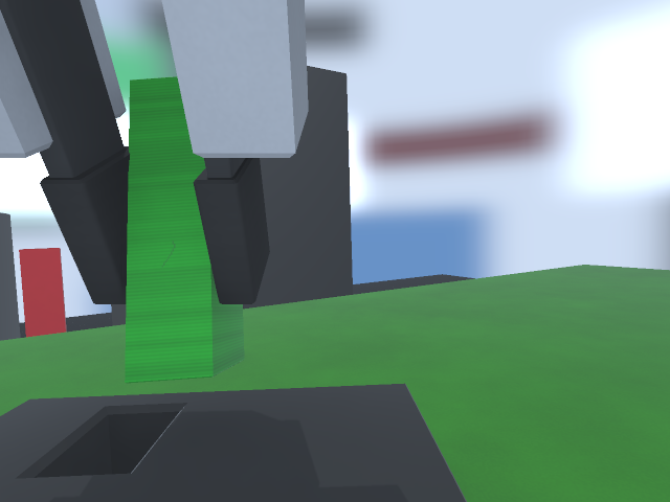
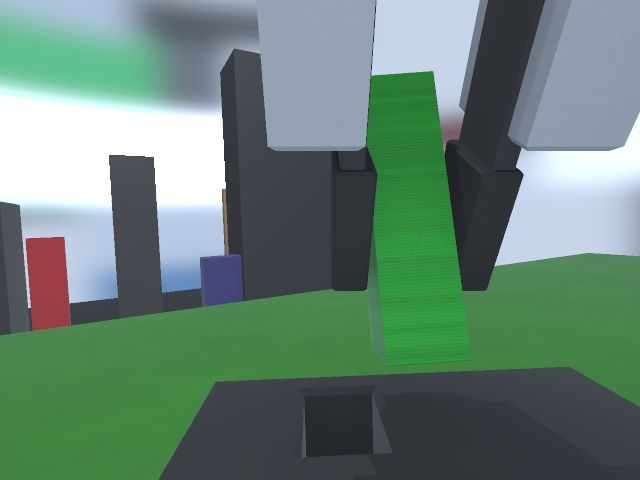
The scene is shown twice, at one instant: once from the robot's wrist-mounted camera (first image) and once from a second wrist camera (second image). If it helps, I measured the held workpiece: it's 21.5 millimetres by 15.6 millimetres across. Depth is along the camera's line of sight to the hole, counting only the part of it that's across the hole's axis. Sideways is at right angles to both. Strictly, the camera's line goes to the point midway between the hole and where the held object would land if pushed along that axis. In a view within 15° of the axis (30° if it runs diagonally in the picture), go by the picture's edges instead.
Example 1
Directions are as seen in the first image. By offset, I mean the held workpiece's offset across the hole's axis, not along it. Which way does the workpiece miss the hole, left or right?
right
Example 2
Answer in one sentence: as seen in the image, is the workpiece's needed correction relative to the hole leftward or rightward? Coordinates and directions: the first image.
Its needed correction is leftward.
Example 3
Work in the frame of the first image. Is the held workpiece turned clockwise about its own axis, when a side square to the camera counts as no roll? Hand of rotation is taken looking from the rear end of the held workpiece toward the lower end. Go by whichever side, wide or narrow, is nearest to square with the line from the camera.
yes
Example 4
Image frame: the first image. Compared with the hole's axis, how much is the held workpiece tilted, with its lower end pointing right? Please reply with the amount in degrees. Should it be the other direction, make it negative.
-4
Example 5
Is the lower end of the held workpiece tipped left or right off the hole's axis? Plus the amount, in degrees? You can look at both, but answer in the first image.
left, 4°
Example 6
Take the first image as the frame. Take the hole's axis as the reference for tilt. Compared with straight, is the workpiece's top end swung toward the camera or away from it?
The top end is swung away from the camera.
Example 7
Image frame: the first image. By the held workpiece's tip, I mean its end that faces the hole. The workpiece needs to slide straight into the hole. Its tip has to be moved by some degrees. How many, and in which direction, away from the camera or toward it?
12 degrees, away from the camera.
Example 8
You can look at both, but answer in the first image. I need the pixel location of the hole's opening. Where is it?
[116, 434]
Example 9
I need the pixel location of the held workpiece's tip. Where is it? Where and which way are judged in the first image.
[193, 370]
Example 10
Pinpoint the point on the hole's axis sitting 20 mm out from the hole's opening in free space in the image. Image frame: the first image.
[109, 337]
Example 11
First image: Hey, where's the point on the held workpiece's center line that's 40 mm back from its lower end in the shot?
[191, 183]
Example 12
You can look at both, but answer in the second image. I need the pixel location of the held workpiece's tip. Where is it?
[414, 354]
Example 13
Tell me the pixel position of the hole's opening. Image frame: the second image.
[342, 415]
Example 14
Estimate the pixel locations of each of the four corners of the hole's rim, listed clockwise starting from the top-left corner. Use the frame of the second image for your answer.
[303, 390], [371, 387], [393, 447], [301, 452]
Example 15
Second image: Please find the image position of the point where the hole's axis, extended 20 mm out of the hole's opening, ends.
[339, 323]
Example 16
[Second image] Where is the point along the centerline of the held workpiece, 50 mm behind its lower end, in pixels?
[390, 135]
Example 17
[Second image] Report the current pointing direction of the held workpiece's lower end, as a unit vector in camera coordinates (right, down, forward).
[0.07, 0.99, -0.15]
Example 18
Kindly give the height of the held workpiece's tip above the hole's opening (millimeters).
12.4 mm
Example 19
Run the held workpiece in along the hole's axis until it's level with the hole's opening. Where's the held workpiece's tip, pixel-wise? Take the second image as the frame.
[415, 410]
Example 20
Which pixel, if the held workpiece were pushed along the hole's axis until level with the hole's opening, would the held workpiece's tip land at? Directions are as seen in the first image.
[196, 428]
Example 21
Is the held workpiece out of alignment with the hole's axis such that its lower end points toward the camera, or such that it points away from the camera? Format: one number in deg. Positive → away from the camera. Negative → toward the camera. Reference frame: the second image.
-12
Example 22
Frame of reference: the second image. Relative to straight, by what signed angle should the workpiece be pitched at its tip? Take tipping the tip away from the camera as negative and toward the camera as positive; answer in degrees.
-12°
